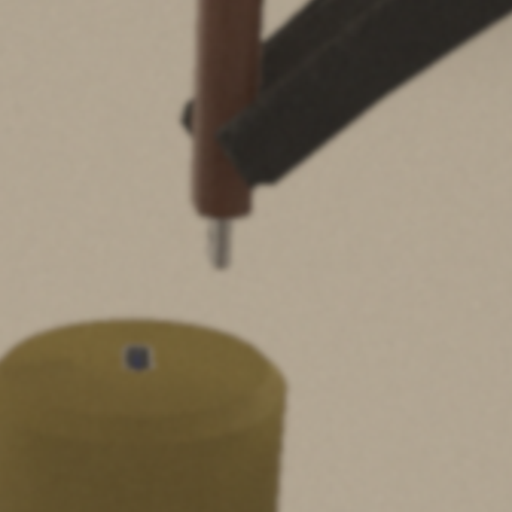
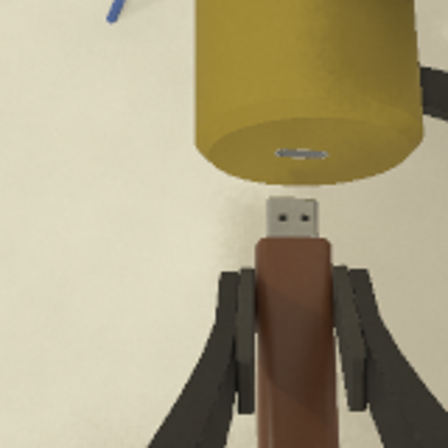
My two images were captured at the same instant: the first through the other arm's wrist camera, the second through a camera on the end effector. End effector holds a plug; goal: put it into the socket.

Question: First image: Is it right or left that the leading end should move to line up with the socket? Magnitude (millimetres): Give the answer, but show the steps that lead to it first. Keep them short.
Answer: Leading end at [218, 261], socket at [137, 357]
Gap along the axis ≈ 11.9 mm
Pushed straight in, it lands at [214, 345]
Its miss has a component of 76.2 px right
Scale that way ≈ 7.42 px/mm
Offset = 76.2 / 7.42 = 10.3 mm
Final answer: Left, 10.3 mm
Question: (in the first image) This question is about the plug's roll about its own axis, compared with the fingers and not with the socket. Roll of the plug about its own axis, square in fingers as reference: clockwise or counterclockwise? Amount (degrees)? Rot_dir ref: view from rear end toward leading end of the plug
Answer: Clockwise, 10°
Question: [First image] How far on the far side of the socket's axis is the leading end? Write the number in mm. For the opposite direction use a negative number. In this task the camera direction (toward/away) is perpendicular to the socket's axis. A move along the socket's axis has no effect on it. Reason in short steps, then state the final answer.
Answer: The first image: leading end at [218, 261], socket at [137, 357]
The second image: leading end at [291, 199], socket at [301, 153]
Let g be the gap along the axis, d the offset away from the first image's camera, and s the offset to the right in the first image
s ≈ 10.3 mm
In the first image it looks 12.8 mm out along the axis: 0.93 g + 0.36 d - 0.01 s = 12.8
In the second image it looks -1.8 mm across the axis (right is positive): -0.95 d + 0.31 s = -1.8
Solving: g = 11.8 mm, d = 5.3 mm
Final answer: +5.3
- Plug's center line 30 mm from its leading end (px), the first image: [228, 20]
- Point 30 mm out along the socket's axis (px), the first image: [140, 126]
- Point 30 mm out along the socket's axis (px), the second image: [306, 325]
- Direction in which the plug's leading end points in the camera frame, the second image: [-0.02, -0.95, 0.31]
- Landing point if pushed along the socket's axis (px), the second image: [289, 130]
